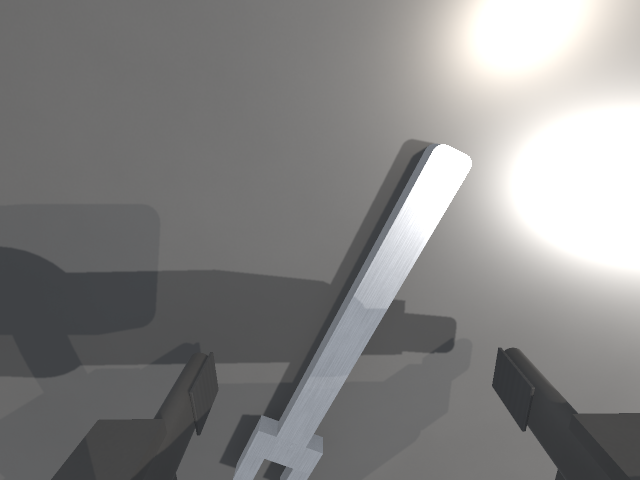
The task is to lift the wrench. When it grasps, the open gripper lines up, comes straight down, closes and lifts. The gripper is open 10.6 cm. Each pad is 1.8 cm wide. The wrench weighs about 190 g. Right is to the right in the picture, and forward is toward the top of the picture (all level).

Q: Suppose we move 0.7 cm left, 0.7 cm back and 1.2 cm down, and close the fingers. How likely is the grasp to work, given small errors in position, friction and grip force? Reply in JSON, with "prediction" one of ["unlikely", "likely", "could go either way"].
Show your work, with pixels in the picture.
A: Open fingertips: (209, 364) and (460, 360)
Their height above the table: 0.6 cm
Way in: clear.
The fingers overlap it by 0.3 cm from their tips.
Width at the pads: 2.4 cm
Once gripped, the pads press on it head-on.
Weight: about 190 g
Center of mass: (334, 359), 0.0 cm horizontally from the middle of where it's gripped
The pads can hold that.
Answer: {"prediction": "likely"}
